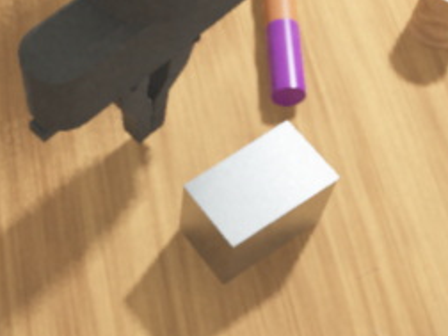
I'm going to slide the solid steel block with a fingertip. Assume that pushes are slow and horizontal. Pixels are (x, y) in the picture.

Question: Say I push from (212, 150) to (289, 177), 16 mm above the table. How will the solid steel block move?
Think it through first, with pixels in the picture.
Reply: In the picture, it goes mostly right.
The center of mass is at (254, 204). Projected to the push's height, it's at (253, 208).
The push's line passes above the center of mass.
Pushing right, above the center of mass, turns it clockwise.
Answer: It slides, and turns clockwise by about 35° (seen from above).
